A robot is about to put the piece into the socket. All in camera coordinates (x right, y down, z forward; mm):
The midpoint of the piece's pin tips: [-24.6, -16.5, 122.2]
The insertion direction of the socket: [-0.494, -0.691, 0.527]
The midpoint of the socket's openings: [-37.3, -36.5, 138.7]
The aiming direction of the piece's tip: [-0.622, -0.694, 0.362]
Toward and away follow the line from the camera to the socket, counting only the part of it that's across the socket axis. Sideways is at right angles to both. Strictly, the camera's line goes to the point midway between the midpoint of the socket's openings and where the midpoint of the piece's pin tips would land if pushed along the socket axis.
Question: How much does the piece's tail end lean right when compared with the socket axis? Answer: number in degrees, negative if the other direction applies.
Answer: +7
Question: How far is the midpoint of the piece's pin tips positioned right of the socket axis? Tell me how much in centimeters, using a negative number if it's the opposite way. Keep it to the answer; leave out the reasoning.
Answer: -0.1
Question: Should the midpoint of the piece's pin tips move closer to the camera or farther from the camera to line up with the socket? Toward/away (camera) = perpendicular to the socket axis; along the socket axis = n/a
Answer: farther
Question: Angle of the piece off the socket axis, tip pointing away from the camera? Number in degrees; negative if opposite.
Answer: -10
